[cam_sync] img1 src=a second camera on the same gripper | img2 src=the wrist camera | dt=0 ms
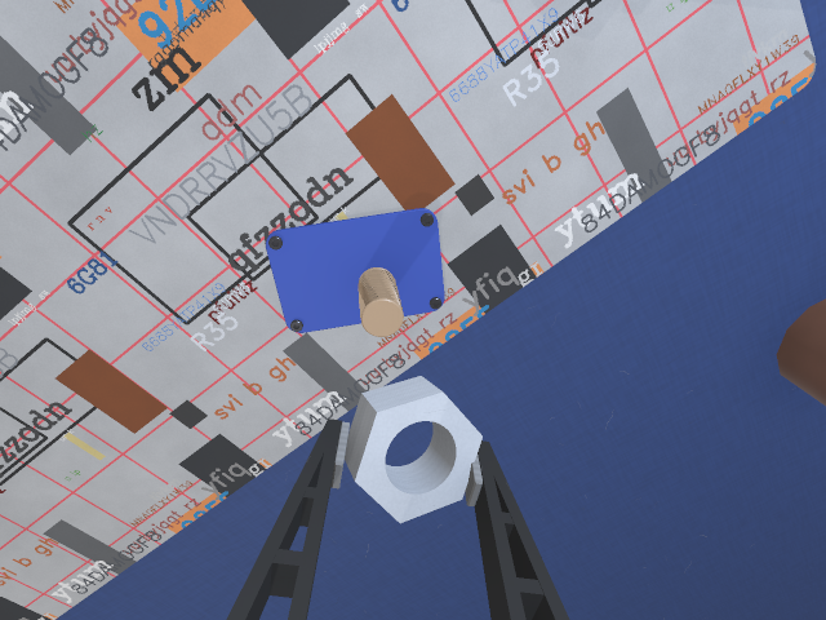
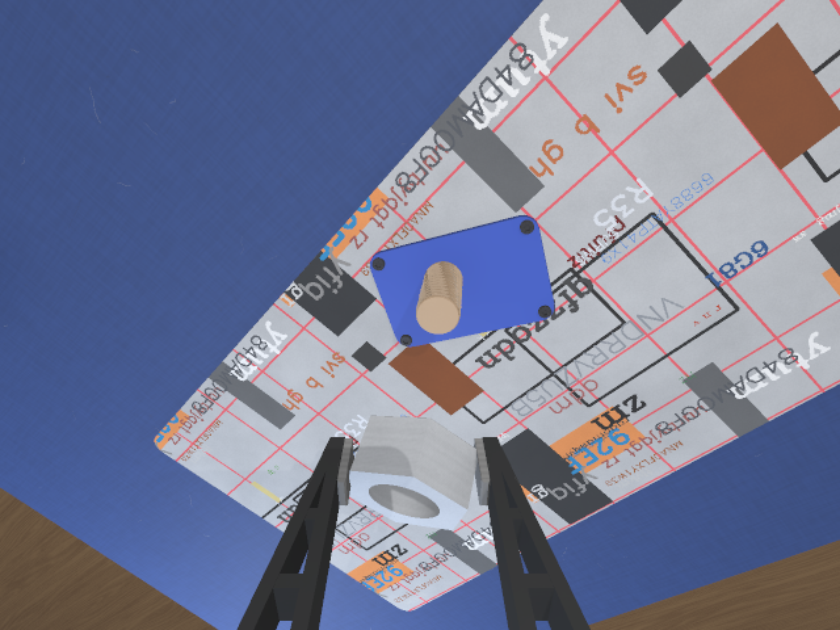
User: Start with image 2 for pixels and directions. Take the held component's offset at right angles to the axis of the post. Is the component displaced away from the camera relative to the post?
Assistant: Yes

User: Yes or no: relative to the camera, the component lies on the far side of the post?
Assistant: Yes

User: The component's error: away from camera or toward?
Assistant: Away from the camera.

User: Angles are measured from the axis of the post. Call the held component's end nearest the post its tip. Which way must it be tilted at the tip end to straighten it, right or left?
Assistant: left

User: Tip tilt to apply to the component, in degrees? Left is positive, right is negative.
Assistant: +7°

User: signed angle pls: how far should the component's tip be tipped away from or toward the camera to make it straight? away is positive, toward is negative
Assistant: +20°

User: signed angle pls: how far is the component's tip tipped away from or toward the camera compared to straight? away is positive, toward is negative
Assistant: -20°

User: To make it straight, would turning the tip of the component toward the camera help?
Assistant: No
